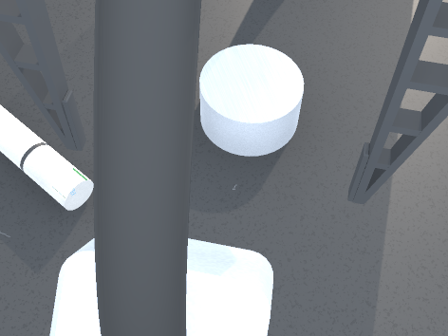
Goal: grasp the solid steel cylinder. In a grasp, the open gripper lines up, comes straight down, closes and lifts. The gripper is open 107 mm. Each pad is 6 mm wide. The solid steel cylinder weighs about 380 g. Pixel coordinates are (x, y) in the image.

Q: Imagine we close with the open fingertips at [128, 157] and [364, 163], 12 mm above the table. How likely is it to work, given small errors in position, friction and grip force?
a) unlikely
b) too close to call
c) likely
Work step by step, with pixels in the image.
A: Way in: clear.
Between the pads: nothing. They close 7 mm to the side of it.
Answer: a
